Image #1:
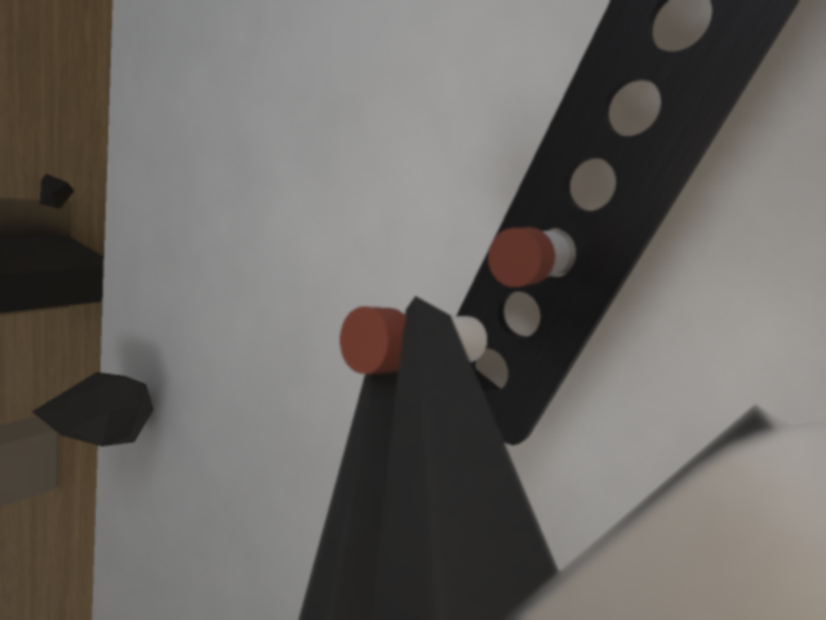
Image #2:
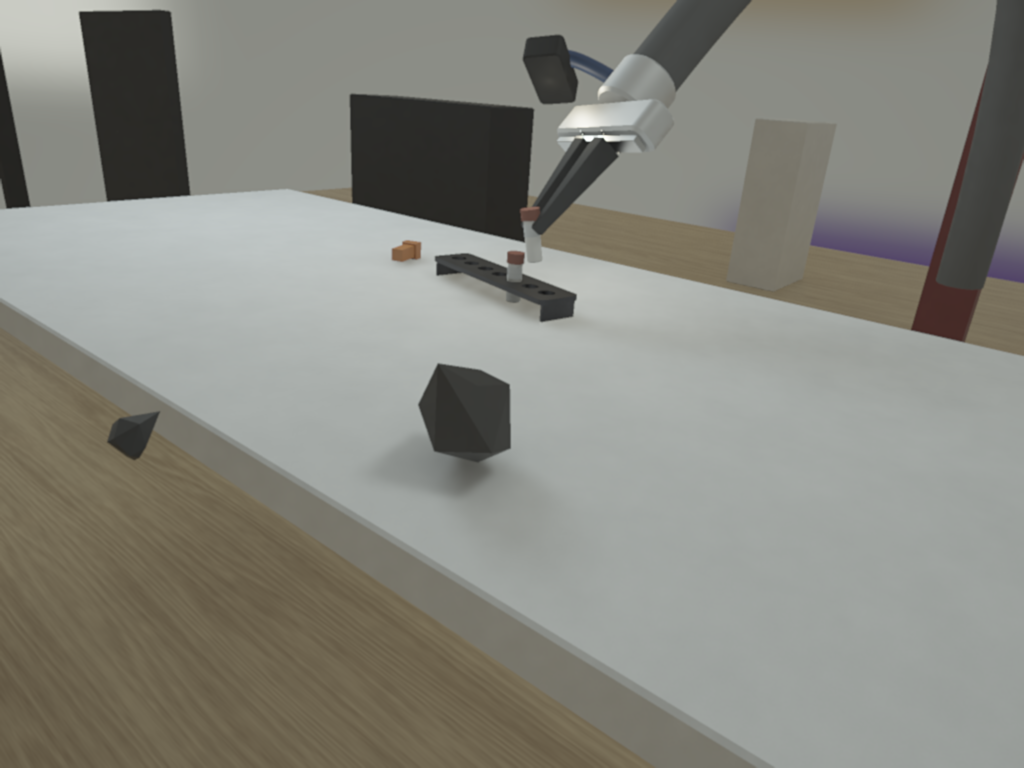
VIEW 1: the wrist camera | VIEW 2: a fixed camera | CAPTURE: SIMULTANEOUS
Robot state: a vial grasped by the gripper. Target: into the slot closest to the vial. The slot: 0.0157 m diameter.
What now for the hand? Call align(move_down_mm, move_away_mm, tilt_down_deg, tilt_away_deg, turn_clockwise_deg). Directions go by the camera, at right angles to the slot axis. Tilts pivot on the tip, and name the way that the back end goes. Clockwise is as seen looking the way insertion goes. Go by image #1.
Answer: align(-2.9, -5.5, 10, 0, 0)
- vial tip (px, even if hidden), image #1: (469, 339)
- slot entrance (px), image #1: (518, 314)
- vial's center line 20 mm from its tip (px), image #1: (429, 339)
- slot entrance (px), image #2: (529, 286)
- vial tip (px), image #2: (534, 261)
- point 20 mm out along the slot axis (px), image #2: (531, 264)
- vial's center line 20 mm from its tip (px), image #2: (532, 238)
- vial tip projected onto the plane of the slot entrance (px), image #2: (532, 287)
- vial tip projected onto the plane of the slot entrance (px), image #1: (507, 327)
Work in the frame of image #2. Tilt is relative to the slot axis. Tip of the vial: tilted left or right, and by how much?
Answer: Right by 10°
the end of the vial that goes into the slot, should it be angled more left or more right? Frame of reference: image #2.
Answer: left
